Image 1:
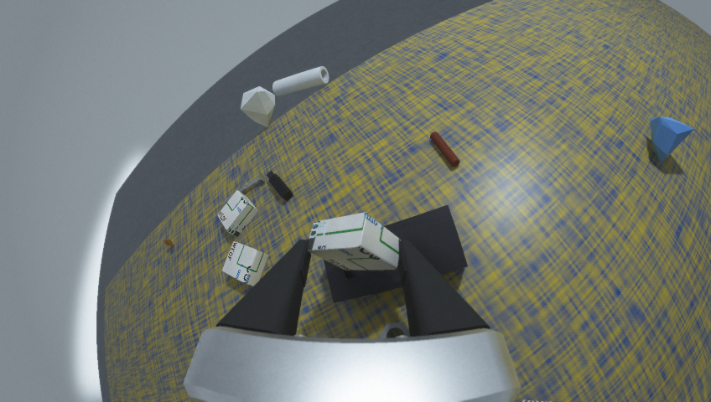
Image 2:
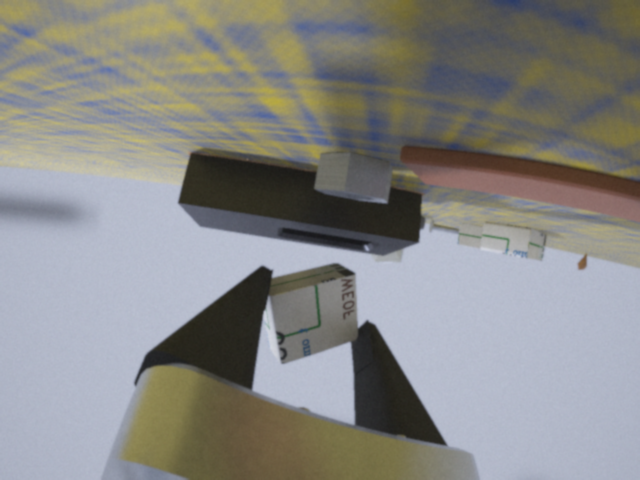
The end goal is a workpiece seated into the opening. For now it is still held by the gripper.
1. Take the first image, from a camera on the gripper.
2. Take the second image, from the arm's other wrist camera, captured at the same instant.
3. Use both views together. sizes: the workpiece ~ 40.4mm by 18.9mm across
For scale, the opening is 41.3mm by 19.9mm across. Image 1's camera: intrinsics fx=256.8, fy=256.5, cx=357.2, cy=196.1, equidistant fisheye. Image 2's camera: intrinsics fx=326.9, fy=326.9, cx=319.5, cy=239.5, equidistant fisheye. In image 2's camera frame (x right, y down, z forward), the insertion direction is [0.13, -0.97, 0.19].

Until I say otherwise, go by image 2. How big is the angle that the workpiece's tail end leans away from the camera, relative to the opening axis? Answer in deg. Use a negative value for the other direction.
+27
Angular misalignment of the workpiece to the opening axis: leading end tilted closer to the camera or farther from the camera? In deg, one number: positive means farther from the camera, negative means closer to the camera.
-27
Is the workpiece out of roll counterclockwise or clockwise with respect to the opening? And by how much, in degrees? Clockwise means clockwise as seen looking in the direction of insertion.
17 degrees clockwise
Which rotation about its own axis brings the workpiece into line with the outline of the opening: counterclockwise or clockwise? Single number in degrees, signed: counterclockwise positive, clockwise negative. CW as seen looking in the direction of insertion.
+17
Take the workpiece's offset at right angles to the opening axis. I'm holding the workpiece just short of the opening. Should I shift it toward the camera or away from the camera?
I should shift it away from the camera.
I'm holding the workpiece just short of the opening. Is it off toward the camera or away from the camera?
It's off toward the camera.
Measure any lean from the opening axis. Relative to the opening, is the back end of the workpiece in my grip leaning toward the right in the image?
Yes
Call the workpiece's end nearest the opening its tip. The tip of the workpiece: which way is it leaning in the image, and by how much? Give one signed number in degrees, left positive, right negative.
12°
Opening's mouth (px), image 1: [368, 258]
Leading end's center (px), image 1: [371, 255]
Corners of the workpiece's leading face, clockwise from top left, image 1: [350, 243], [401, 238], [397, 269], [343, 270]
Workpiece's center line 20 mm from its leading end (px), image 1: [350, 243]
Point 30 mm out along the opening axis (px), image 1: [354, 257]
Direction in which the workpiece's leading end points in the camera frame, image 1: [0.62, 0.50, 0.61]
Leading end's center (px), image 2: [306, 277]
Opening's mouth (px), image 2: [327, 240]
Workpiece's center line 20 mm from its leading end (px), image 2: [310, 317]
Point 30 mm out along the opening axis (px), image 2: [318, 306]
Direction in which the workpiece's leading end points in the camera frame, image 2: [-0.08, -0.96, -0.27]
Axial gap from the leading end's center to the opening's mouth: 18.0 mm
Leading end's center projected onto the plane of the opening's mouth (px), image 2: [312, 237]
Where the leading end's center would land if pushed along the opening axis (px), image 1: [378, 256]
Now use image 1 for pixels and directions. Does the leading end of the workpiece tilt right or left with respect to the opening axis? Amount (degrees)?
21 degrees right
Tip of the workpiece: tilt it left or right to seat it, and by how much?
Left by 21°
